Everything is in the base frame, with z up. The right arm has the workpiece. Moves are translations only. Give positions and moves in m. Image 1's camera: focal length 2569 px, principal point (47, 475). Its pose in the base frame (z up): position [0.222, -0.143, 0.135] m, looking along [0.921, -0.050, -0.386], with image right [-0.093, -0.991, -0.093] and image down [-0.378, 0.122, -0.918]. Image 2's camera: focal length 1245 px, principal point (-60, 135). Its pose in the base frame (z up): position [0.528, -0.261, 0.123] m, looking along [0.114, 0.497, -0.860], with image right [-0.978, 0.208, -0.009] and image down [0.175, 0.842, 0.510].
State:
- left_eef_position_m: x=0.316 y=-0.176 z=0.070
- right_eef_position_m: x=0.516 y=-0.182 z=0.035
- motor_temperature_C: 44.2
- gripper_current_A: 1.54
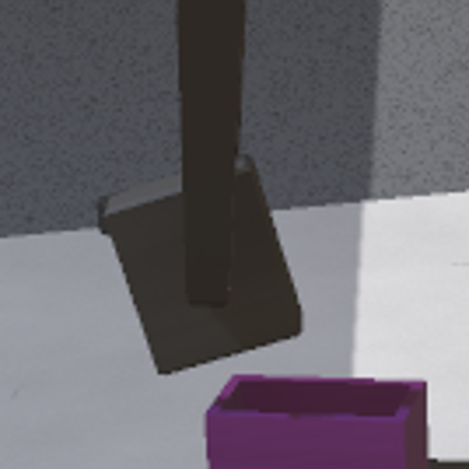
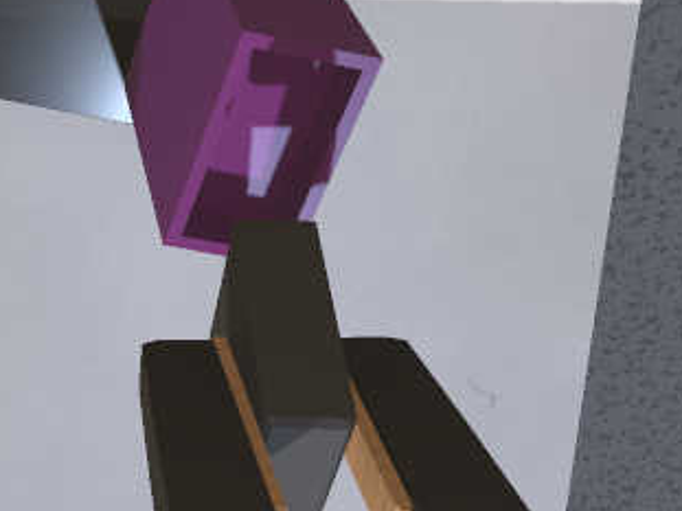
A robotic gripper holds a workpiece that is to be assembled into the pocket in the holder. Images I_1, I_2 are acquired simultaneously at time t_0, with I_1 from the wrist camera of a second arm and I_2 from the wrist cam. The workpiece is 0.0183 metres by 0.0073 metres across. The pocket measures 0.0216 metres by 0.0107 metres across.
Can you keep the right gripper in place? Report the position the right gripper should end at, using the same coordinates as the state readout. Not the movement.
x=0.516 y=-0.182 z=0.035

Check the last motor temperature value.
44.2 C

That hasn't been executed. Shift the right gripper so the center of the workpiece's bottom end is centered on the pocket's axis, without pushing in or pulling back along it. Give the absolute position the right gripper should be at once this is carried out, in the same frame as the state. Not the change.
x=0.513 y=-0.191 z=0.035
